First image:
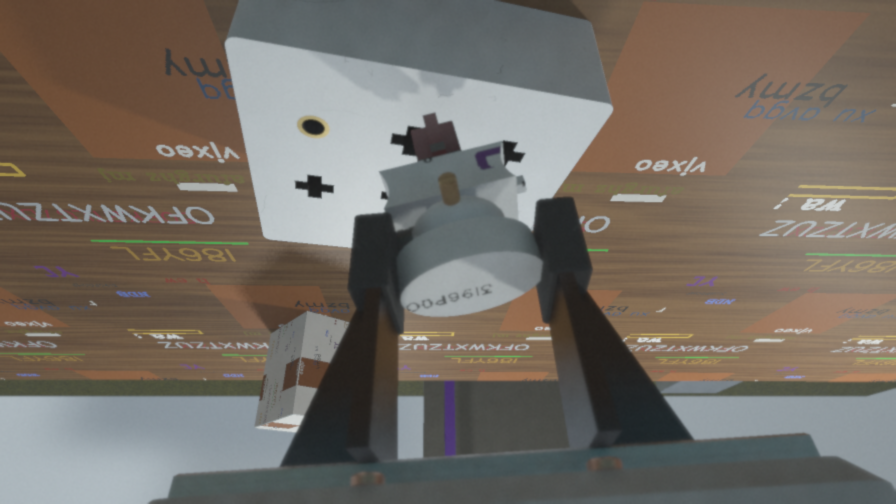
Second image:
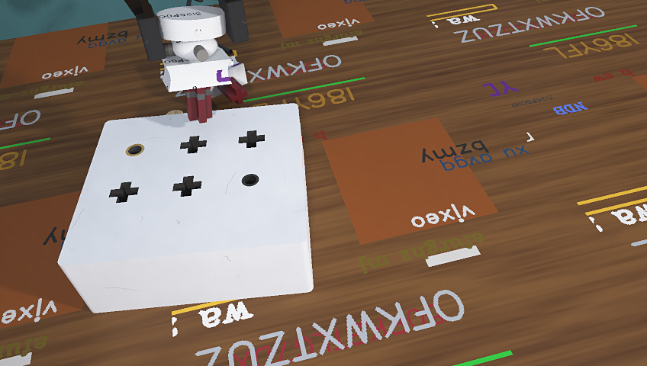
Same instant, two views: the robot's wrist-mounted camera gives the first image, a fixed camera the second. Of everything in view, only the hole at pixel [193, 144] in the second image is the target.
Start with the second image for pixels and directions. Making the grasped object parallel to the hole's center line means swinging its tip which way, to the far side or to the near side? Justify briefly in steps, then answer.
If it were straight, the grasped object would be seen about 54° from end-on
It's seen about 63° from end-on
Its tail end leans 63 - 54 = 9° to the far side, so its tip points to the near side
So: far side

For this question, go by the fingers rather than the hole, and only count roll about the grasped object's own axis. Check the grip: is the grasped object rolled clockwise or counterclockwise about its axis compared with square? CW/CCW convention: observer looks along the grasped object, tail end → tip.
counterclockwise

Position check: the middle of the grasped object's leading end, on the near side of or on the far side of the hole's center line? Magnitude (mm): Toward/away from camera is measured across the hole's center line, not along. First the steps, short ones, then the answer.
The second image: tip at (200, 118), hole at (193, 144)
The first image: tip at (432, 130), hole at (412, 141)
Let g be the gap along the axis, d the offset away from the second image's camera, and s the offset to the right in the second image
s ≈ 7.4 mm
In the second image it looks 12.6 mm out along the axis: 0.78 g + 0.63 d - 0.01 s = 12.6
In the first image it looks -3.5 mm out along the axis: 0.74 g - 0.67 d - 0.09 s = -3.5
Solving: g = 6.8 mm, d = 11.7 mm
So: 11.7 mm to the far side

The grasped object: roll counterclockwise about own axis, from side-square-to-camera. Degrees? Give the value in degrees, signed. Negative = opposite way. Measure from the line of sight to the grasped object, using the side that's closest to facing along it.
13

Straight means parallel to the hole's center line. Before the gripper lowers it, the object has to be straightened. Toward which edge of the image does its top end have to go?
Left

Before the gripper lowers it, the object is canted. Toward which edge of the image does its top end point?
Right

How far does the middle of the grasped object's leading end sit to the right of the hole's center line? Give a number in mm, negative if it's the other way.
7.4

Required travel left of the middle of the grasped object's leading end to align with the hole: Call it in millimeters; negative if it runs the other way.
7.4

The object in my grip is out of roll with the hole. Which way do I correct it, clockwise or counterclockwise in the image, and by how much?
Clockwise, by 21°.

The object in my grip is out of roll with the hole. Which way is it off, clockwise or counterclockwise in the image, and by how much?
Counterclockwise, by 21°.
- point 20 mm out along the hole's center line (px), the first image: (410, 191)
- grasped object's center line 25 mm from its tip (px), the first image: (447, 188)
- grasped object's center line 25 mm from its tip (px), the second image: (196, 74)
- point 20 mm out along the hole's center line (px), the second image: (184, 114)
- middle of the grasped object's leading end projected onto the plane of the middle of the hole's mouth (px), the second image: (203, 127)
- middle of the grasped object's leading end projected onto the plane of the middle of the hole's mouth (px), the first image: (432, 113)

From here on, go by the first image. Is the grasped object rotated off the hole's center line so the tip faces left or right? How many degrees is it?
9° left
